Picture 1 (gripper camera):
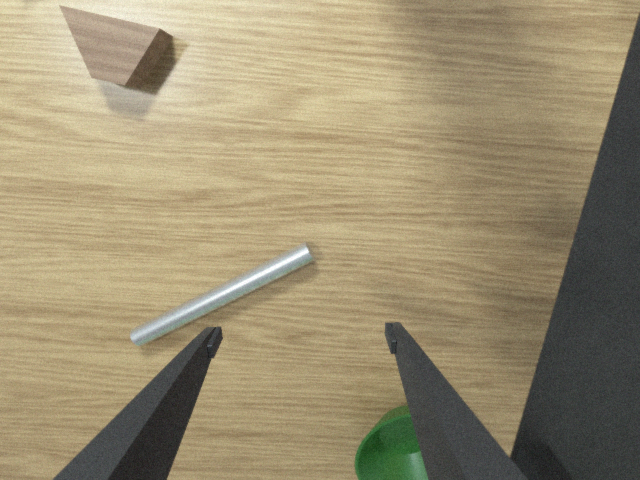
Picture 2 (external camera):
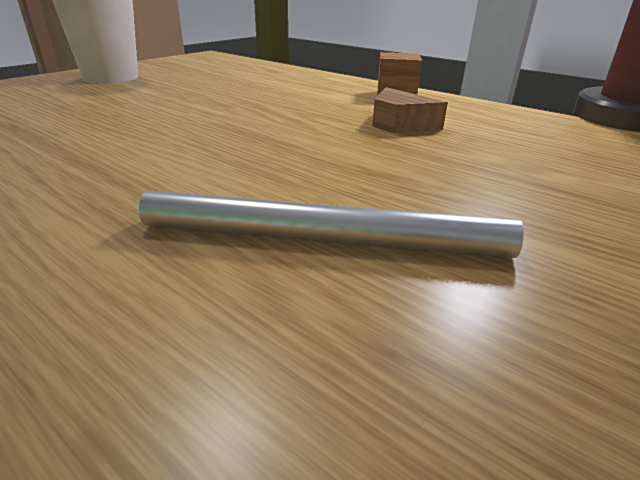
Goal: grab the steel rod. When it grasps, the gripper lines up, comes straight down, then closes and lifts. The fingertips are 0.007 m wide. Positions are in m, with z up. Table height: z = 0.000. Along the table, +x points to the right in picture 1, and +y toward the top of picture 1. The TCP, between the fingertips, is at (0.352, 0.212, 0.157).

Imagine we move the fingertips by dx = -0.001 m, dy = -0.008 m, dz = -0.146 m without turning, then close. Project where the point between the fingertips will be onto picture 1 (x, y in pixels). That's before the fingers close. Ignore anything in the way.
(310, 245)

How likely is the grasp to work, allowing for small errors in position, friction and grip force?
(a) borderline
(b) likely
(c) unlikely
c

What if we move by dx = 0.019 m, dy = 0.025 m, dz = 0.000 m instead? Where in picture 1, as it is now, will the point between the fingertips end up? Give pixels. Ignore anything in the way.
(345, 279)

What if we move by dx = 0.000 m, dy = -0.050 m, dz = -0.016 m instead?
(306, 394)

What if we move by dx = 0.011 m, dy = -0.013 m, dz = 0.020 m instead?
(329, 383)

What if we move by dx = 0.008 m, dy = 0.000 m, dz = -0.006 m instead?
(321, 323)

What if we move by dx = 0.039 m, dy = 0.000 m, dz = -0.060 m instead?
(371, 276)

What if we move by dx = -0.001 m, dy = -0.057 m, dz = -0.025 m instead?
(304, 393)

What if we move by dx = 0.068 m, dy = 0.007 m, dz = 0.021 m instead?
(473, 344)

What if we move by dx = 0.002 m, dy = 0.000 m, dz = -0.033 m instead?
(309, 296)
